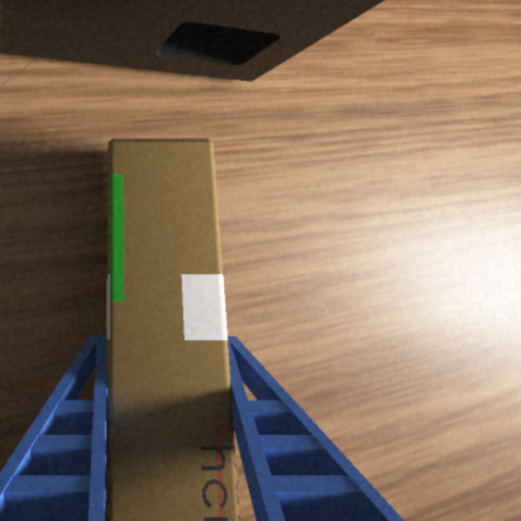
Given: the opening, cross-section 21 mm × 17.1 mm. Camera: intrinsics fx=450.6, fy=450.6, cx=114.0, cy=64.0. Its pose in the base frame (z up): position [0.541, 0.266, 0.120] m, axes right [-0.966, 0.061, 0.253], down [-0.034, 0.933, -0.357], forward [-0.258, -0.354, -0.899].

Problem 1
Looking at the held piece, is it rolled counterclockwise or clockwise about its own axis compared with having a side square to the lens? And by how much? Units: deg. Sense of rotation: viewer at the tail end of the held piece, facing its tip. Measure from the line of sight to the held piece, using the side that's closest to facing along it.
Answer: clockwise, 5°

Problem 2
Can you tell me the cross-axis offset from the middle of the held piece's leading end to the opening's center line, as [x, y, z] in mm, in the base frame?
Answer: [-10.8, 0.9, 5.5]

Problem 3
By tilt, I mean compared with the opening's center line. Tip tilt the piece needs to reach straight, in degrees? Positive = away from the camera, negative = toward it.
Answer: +3°

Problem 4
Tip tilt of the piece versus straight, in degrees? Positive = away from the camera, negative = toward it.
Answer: -3°

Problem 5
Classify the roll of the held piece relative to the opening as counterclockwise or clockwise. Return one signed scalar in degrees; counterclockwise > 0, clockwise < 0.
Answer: 15

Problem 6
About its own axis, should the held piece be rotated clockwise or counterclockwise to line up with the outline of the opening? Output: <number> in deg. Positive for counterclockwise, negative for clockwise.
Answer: -15

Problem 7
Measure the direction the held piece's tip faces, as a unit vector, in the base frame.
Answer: [-0.05, -1.00, 0.04]

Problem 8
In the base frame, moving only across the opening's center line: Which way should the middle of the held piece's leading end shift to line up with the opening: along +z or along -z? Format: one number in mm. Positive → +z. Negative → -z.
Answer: 5.5

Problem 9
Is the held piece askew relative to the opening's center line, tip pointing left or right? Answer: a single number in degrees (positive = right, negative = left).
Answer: -1

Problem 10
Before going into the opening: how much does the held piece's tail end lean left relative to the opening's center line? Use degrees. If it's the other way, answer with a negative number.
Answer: -1

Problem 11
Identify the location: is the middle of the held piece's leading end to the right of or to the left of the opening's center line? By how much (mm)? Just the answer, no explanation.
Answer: left, 12.1 mm

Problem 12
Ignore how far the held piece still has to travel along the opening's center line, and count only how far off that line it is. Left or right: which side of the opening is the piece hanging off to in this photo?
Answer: left

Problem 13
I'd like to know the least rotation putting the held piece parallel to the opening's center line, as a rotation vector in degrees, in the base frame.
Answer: [3, 0, -2]
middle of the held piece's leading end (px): (157, 144)
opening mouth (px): (214, 45)
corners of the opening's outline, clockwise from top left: (183, 20), (285, 34), (240, 66), (152, 55)
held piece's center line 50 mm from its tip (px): (167, 464)
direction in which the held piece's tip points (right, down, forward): [0.00, -0.95, 0.33]
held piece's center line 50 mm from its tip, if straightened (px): (162, 472)
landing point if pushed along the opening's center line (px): (155, 50)
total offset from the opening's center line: 12.2 mm
